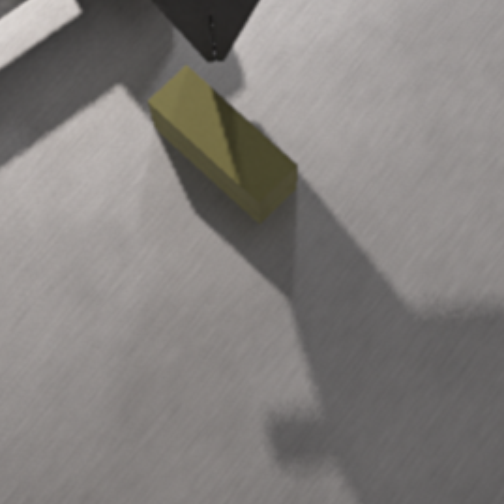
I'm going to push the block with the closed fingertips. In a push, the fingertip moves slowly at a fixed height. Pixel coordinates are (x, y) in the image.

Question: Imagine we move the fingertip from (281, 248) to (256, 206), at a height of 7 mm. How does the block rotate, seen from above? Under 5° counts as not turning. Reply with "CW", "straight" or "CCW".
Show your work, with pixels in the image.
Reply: In the image, it goes mostly up.
The center of mass is at (223, 145). Projected to the push's height, it's at (224, 151).
The push's line passes through the center of mass.
Pushing up, through the center of mass, slides it with almost no turn.
Answer: straight
